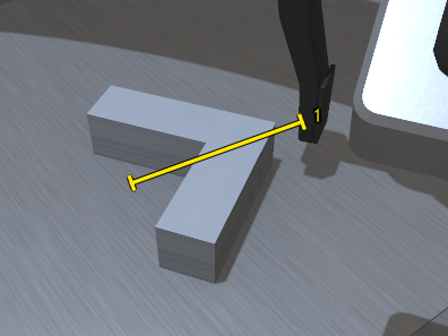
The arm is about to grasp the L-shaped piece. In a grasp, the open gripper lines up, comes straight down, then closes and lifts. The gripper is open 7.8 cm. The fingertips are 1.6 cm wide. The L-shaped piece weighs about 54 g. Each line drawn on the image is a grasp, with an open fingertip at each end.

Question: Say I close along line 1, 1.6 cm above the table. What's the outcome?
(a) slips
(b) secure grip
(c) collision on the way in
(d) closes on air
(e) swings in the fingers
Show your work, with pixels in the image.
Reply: Open fingertips: (131, 183) and (301, 121)
Way in: clear.
The fingers overlap it by 0.6 cm from their tips.
Width at the pads: 4.1 cm
Once gripped, the pads press on it about 20° from head-on.
Weight: about 54 g
Center of mass: (191, 164), 1.6 cm horizontally from the middle of where it's gripped
The pads can hold that.
Answer: b
